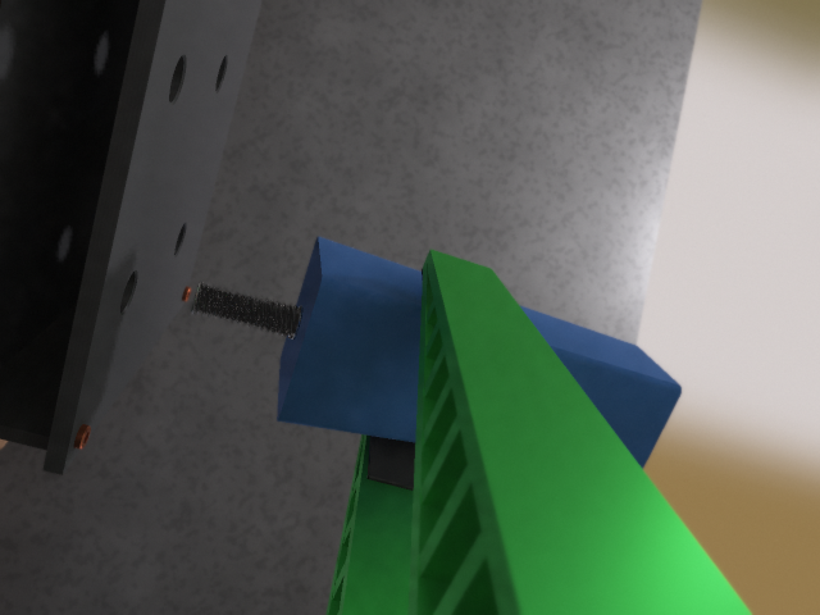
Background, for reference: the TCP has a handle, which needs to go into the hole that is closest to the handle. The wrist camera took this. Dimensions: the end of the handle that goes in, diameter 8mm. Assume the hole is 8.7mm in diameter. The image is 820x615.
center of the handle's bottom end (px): (195, 297)
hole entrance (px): (129, 292)
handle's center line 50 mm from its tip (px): (413, 352)
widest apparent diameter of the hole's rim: 43 px
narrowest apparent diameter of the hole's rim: 9 px
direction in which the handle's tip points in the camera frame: [-0.93, -0.25, -0.25]
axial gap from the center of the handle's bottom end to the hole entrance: 11.8 mm
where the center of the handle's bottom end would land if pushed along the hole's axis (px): (139, 280)
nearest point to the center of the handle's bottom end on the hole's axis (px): (187, 309)
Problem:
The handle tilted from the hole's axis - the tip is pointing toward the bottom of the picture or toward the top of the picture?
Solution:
down
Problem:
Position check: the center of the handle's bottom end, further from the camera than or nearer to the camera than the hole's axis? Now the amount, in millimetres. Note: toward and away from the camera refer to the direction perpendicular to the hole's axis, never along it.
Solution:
further, 6.2 mm
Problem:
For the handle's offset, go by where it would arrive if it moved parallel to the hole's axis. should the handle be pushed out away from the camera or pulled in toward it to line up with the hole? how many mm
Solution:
pulled in toward the camera, 6.2 mm
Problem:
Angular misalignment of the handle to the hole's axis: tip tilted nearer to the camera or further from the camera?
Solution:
nearer
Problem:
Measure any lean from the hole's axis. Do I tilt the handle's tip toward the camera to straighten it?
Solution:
No.
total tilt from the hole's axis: 4.9 deg
